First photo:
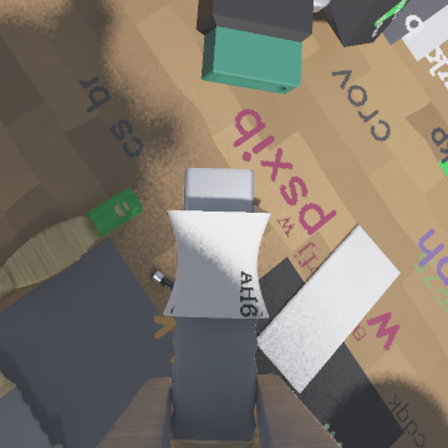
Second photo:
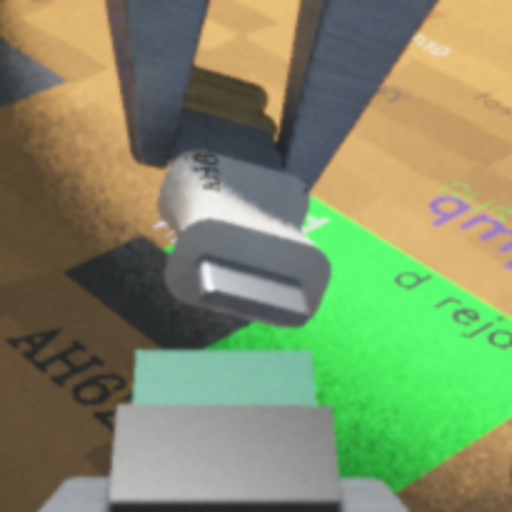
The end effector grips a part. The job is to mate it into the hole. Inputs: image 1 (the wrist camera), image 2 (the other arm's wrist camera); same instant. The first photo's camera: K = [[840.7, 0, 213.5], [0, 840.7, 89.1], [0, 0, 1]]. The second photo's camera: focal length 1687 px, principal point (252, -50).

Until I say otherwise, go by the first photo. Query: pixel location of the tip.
(219, 168)
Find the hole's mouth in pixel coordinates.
(250, 83)
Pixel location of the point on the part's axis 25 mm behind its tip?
(216, 294)
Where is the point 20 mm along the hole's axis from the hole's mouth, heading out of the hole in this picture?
(244, 178)
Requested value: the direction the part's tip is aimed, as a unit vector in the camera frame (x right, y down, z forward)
[0.03, -0.99, 0.15]
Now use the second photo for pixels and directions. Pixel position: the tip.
(256, 308)
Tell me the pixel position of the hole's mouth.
(223, 375)
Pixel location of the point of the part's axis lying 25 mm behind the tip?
(237, 215)
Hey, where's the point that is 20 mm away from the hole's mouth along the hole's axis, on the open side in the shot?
(223, 272)
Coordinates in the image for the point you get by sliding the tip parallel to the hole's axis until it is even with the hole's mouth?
(259, 403)
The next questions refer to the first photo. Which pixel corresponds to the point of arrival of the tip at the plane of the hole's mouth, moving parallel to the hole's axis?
(225, 85)
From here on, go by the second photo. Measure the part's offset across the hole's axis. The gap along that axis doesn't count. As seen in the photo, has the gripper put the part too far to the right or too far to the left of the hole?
It has put it too far to the right.
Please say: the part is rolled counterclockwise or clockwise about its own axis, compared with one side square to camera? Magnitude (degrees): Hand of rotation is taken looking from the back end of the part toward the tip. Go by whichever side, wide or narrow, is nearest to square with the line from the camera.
Counterclockwise, 30.1 deg
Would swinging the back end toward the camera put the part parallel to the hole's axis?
Yes
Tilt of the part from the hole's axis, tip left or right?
Right
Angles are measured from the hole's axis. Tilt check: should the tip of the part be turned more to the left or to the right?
left
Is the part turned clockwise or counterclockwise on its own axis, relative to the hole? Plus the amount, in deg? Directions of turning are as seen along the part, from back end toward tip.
Counterclockwise, 18.8 deg
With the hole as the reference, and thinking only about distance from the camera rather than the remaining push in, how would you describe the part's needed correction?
Closer to the camera
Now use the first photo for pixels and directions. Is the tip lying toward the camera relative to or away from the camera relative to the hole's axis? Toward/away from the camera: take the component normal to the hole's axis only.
Away
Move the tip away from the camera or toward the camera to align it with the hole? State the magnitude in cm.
Toward, 0.21 cm
